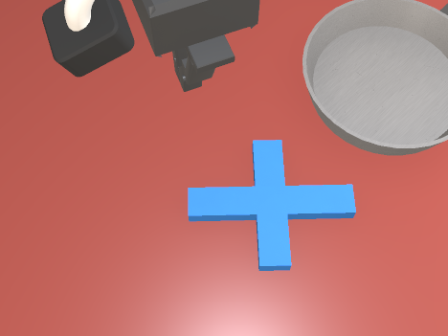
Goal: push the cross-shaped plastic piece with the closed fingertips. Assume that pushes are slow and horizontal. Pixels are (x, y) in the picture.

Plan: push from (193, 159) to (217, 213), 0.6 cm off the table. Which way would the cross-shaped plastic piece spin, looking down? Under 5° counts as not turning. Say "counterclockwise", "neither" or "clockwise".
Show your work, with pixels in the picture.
In the picture, it goes mostly down.
The center of mass is at (270, 202).
The push's line passes left of the center of mass.
Pushing down, left of the center of mass, turns it counterclockwise.
Answer: counterclockwise
